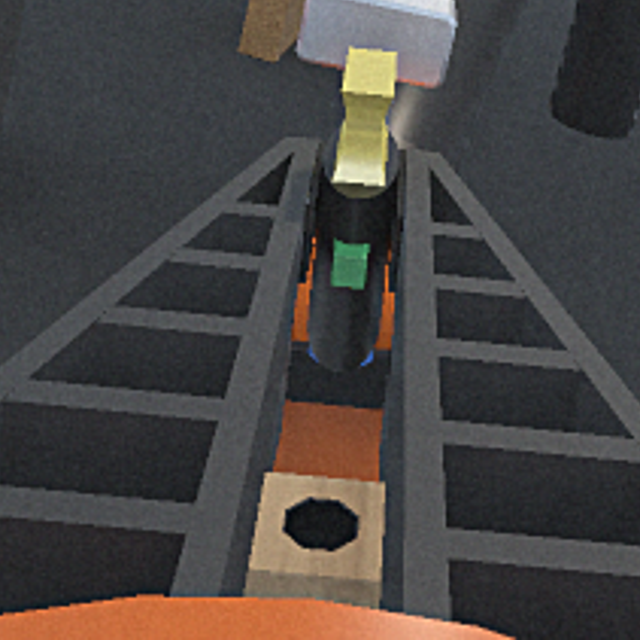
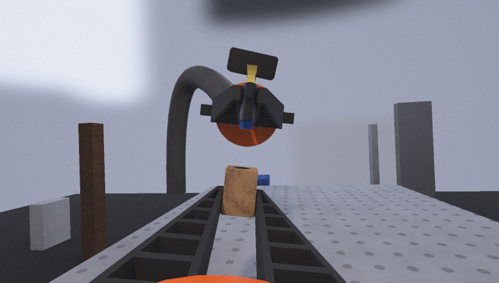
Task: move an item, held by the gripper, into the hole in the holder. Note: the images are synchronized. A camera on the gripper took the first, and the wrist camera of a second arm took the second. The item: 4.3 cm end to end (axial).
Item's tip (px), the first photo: (340, 351)
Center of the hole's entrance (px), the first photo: (321, 523)
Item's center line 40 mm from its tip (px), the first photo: (368, 89)
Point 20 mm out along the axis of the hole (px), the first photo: (334, 402)
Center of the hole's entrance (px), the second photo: (242, 167)
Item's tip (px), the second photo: (245, 129)
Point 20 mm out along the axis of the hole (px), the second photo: (244, 140)
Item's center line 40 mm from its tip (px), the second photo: (251, 73)
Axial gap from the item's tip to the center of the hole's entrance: 2.78 cm
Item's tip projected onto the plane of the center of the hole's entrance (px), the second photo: (242, 168)
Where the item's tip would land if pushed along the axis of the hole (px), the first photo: (321, 520)
